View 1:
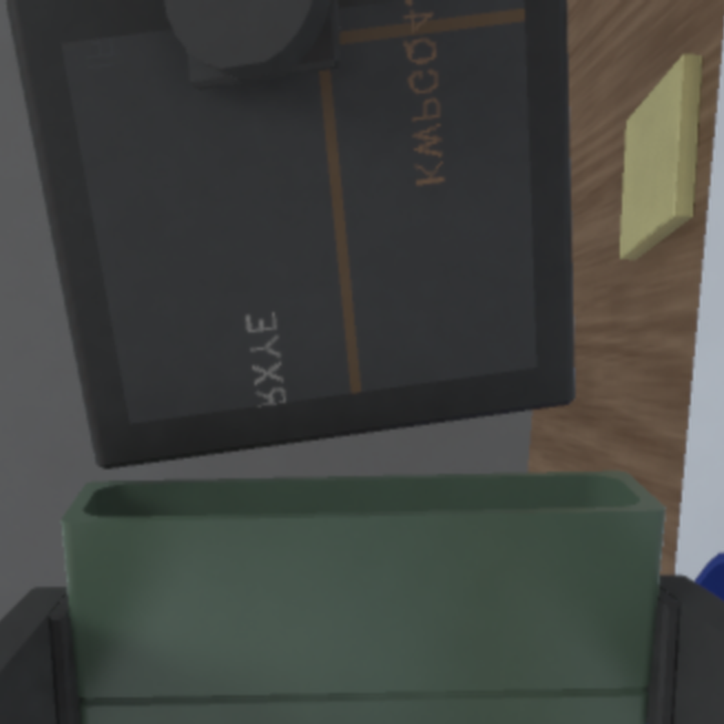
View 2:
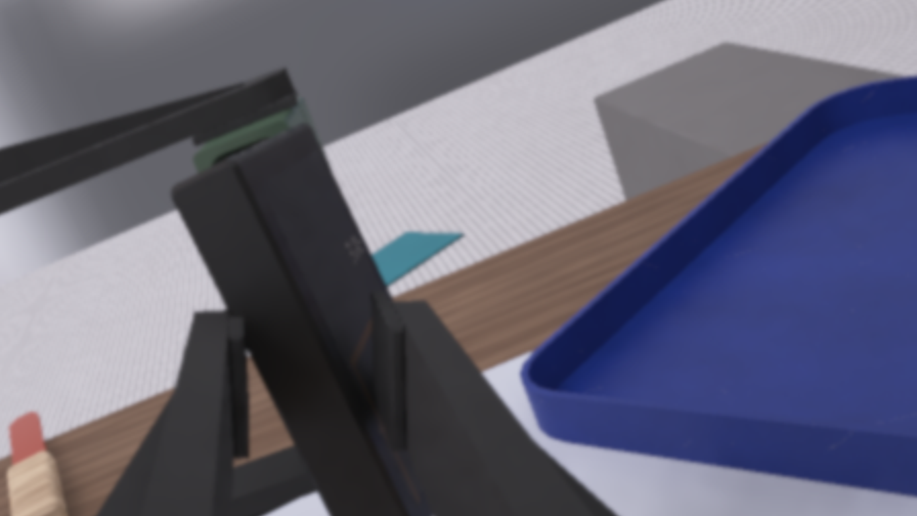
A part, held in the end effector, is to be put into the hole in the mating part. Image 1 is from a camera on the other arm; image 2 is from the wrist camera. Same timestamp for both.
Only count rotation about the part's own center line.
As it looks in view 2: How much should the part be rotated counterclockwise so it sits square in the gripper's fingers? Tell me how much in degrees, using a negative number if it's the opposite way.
-24
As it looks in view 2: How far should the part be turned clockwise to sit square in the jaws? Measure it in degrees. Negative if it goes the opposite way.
24
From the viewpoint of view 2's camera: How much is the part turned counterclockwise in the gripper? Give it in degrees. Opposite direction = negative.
24
